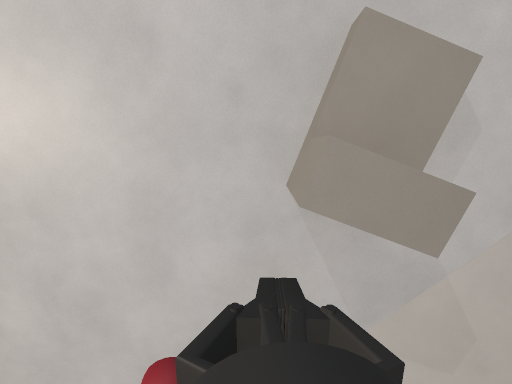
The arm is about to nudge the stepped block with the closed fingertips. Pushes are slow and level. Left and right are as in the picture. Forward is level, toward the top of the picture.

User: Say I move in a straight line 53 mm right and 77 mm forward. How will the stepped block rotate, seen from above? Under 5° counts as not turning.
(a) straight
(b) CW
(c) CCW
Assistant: c
